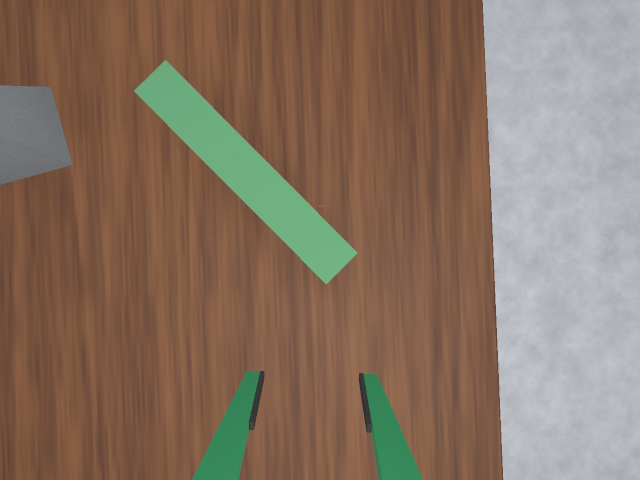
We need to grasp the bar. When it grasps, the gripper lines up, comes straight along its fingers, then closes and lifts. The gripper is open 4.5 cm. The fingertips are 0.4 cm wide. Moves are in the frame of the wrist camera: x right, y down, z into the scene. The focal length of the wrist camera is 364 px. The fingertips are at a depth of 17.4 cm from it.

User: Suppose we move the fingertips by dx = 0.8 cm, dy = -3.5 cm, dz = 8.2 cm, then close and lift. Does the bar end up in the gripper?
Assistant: No.

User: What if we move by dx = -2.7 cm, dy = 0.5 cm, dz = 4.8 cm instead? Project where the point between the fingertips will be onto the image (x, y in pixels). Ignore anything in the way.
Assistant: (268, 354)

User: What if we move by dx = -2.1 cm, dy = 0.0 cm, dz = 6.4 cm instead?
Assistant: (281, 338)

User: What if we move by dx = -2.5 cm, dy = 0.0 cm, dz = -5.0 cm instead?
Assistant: (235, 428)
